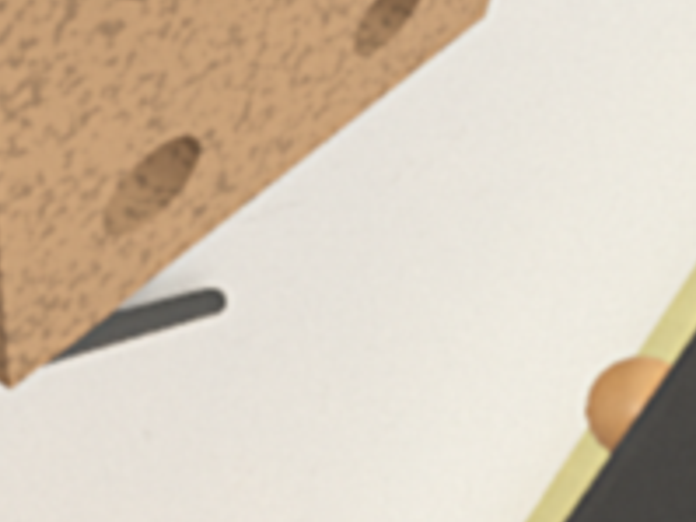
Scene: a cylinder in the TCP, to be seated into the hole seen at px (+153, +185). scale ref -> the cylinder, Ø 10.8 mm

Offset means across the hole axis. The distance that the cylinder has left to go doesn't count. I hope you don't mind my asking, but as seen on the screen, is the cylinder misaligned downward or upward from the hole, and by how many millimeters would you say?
Upward, 8 mm

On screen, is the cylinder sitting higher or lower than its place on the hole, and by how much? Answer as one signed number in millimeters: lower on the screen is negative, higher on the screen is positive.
+8 mm

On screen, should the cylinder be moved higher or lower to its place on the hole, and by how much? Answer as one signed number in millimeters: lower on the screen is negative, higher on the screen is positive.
-8 mm

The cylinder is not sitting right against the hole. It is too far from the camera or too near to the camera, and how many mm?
Too far from the camera, by 9 mm.

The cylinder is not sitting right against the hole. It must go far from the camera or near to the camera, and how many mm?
Near to the camera, by 9 mm.
